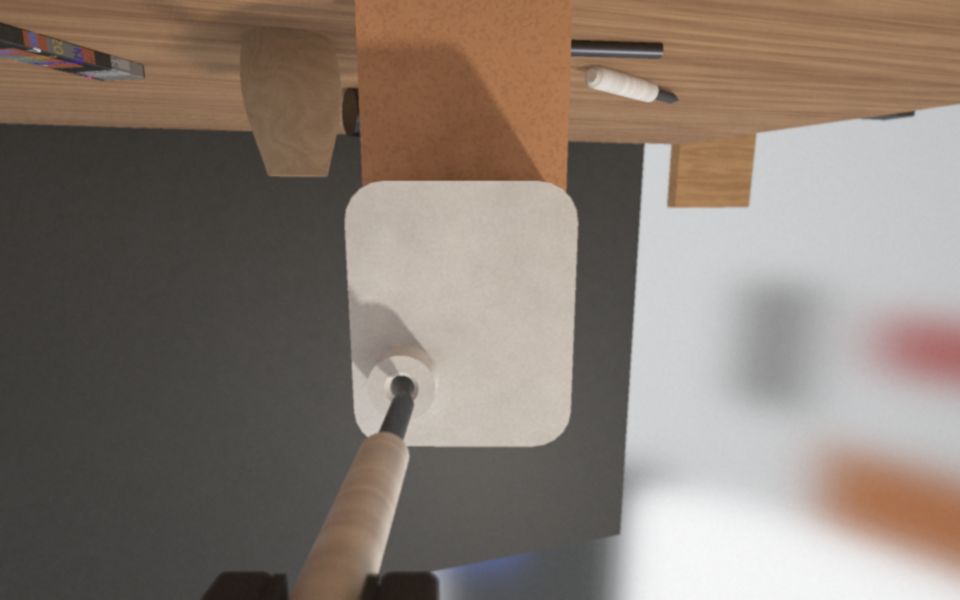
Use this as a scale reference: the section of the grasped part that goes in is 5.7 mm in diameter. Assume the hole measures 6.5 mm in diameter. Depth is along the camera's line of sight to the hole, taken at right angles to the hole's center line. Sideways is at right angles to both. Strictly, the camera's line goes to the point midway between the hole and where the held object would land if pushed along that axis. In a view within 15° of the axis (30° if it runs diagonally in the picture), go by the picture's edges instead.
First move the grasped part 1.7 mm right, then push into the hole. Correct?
No. That move goes the wrong way. Move the grasped part 1.7 mm left. Then slide it straight in.
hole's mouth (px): (401, 388)
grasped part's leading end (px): (407, 391)
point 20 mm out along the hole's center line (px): (388, 421)
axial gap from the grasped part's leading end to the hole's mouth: 0.1 mm
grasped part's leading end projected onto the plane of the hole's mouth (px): (407, 391)
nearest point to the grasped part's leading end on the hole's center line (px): (401, 389)
